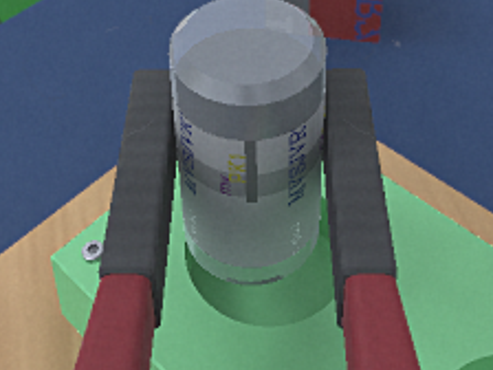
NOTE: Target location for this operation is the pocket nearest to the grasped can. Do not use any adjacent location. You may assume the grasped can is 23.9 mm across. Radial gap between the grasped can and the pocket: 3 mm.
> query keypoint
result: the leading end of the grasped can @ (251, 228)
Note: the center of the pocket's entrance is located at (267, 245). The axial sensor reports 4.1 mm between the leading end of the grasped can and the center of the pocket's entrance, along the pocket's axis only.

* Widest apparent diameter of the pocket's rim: 166 px
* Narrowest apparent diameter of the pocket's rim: 148 px
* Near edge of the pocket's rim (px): (269, 326)
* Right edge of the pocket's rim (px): (350, 245)
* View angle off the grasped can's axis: 36°
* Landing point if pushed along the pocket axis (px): (252, 243)

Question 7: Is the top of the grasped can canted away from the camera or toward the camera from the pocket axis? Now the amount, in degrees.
1° toward

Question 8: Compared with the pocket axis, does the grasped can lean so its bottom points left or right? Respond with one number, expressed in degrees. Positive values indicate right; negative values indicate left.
0

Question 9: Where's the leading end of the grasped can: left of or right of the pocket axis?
Left

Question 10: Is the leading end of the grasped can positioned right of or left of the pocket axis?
Left
